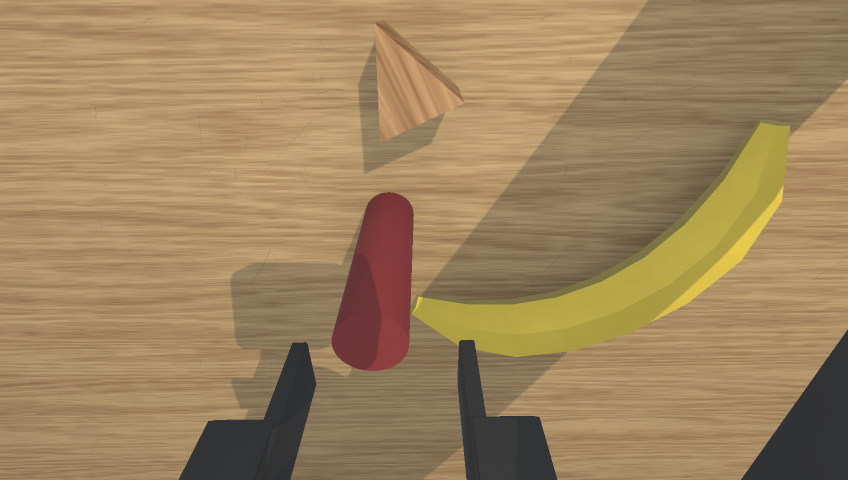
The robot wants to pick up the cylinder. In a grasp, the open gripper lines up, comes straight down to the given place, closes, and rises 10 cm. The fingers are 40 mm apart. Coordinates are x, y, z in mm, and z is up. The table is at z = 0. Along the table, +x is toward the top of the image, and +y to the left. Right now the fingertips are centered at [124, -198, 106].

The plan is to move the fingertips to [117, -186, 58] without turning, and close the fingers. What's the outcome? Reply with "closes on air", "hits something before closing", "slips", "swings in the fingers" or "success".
success

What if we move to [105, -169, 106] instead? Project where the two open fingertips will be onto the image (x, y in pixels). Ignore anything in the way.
[225, 407] and [358, 406]

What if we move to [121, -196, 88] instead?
[323, 325] and [449, 324]

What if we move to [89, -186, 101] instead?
[296, 428] and [417, 426]

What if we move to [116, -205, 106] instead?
[344, 381] and [483, 379]
